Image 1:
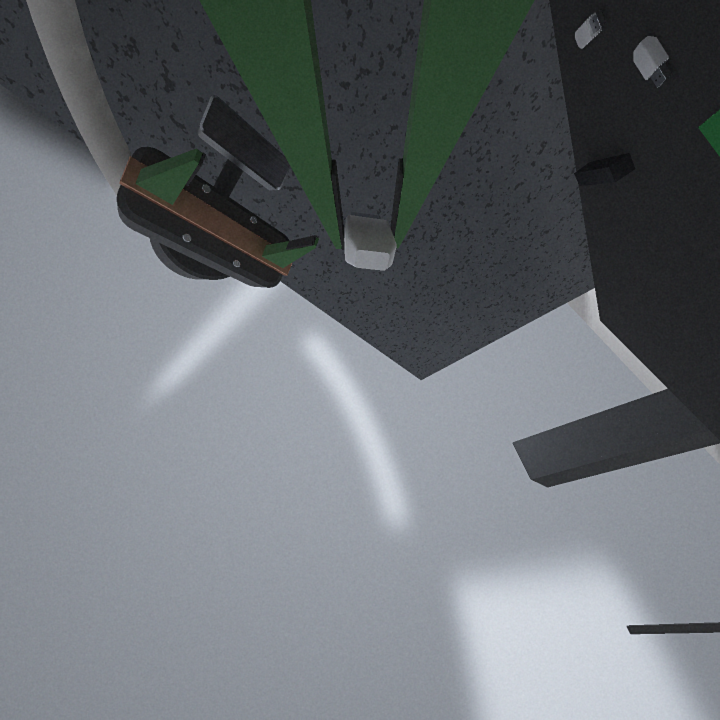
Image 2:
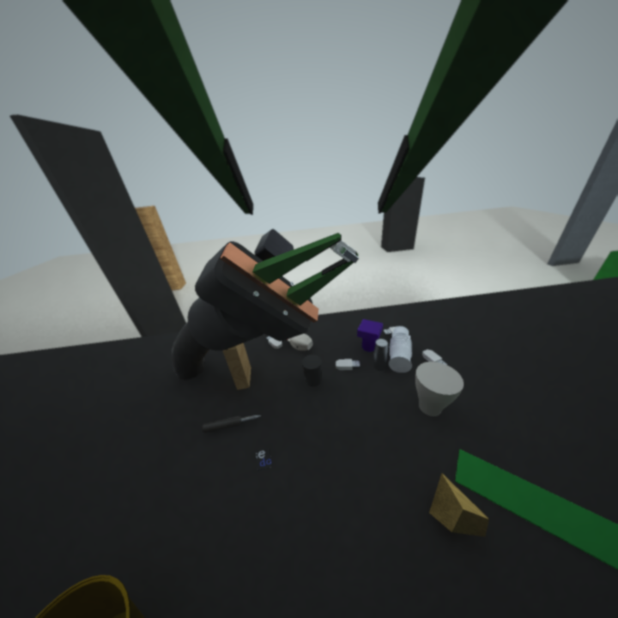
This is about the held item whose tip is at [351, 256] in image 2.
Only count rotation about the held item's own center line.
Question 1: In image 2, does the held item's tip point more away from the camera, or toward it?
Toward
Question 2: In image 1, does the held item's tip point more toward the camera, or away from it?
Away
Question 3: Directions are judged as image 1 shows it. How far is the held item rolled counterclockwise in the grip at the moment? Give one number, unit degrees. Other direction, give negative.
-9
